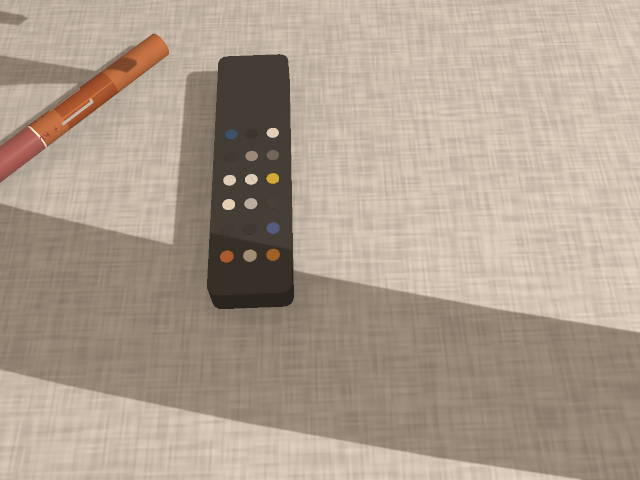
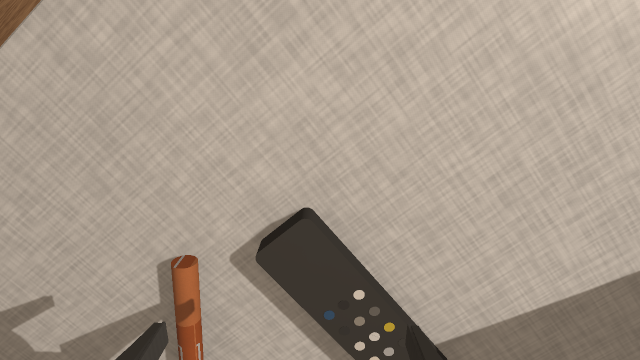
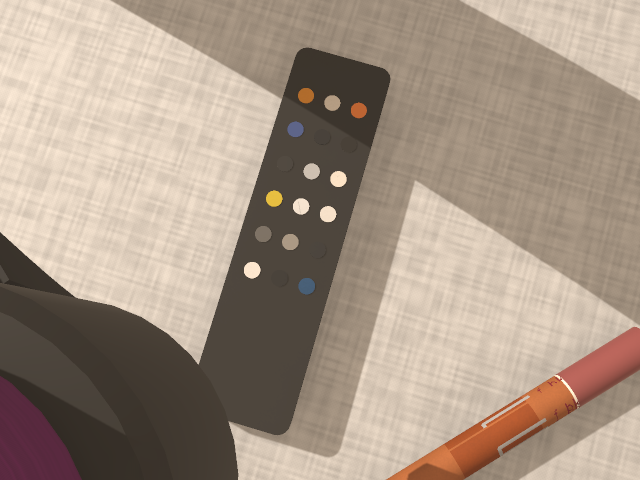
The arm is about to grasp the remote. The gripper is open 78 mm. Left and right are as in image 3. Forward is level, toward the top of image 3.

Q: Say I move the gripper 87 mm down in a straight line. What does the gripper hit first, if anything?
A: Nothing
